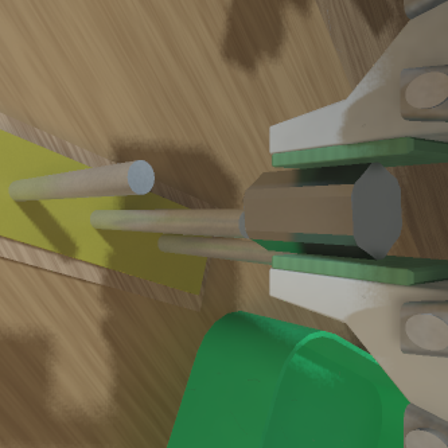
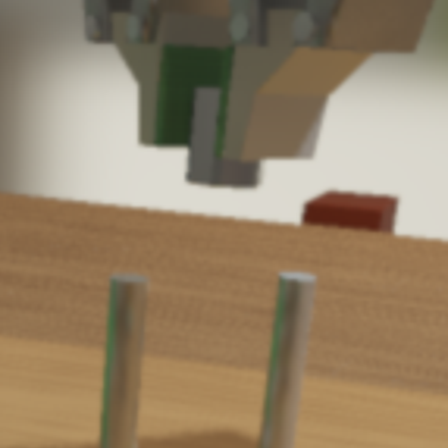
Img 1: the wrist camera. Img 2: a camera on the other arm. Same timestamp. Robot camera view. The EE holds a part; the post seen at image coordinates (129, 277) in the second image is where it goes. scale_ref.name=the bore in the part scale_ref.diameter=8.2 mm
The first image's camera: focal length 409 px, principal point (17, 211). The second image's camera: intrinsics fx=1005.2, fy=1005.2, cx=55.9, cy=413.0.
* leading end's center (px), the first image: (267, 211)
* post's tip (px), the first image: (248, 223)
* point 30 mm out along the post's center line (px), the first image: (388, 228)
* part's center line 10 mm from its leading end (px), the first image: (320, 211)
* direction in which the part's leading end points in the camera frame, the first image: [-0.42, 0.00, 0.91]
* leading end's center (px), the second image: (223, 184)
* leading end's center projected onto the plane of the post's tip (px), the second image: (214, 274)
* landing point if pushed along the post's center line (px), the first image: (194, 211)
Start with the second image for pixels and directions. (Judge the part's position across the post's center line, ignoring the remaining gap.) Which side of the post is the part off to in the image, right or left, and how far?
Right, 17.4 mm
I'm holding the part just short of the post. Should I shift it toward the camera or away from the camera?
I should shift it toward the camera.
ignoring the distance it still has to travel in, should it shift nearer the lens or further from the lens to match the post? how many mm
nearer the lens, 10.4 mm
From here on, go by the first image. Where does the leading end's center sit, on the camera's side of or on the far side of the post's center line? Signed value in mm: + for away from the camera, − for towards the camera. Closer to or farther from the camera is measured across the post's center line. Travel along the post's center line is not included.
-20.0
